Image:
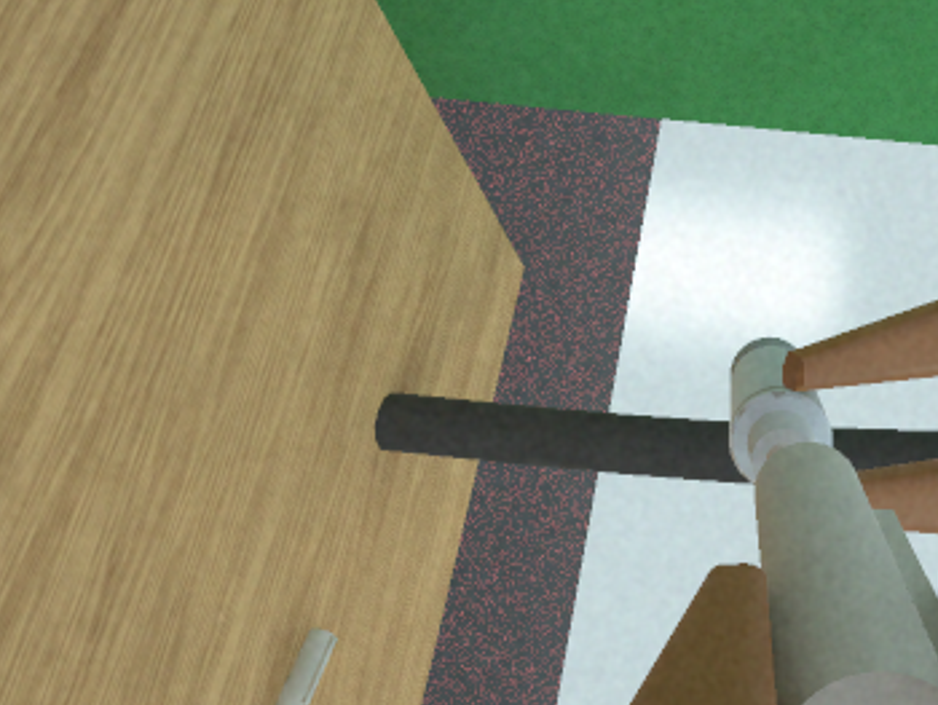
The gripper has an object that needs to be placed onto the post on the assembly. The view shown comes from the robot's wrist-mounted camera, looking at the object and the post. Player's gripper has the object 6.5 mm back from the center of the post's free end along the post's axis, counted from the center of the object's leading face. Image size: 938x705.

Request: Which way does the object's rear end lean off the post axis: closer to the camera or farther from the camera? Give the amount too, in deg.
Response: 1 degree farther

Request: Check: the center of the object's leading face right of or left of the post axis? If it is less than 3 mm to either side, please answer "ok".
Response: ok

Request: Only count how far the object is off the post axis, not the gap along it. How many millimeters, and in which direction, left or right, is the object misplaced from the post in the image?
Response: 2.2 mm, right
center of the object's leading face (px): (806, 491)
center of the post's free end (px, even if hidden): (786, 473)
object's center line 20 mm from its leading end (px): (825, 562)
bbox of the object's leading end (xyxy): [754, 441, 858, 539]
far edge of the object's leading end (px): (816, 538)
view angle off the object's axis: 23 degrees
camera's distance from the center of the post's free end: 11.3 cm
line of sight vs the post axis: 20 degrees
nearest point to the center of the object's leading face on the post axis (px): (789, 490)
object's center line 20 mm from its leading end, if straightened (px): (822, 558)
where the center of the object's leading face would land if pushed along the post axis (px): (802, 474)
